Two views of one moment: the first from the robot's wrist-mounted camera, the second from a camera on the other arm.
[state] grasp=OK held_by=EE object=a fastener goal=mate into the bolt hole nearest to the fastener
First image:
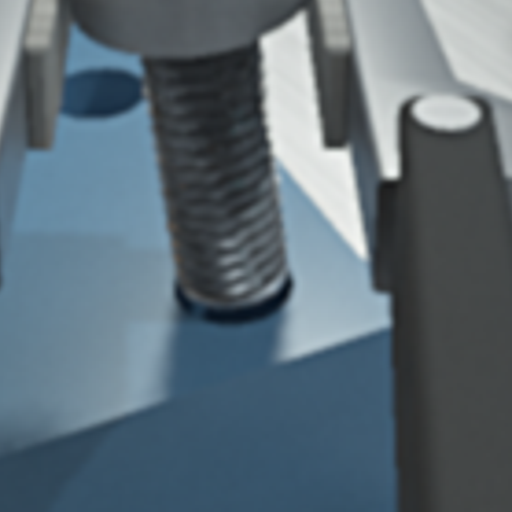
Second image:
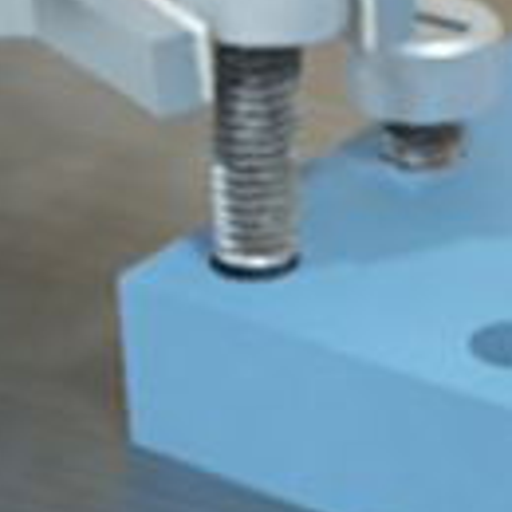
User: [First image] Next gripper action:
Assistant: Tilt the fastener's back end 4° right, pivoting on its tip. Then push it straight in.
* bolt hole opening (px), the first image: [233, 285]
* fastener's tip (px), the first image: [232, 272]
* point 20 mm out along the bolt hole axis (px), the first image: [224, 120]
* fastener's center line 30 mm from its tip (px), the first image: [196, 16]
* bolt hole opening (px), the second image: [254, 260]
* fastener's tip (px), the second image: [253, 249]
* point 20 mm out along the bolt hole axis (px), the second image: [248, 123]
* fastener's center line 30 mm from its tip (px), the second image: [257, 34]
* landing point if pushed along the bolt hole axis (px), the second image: [254, 260]
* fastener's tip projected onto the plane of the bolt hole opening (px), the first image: [233, 285]
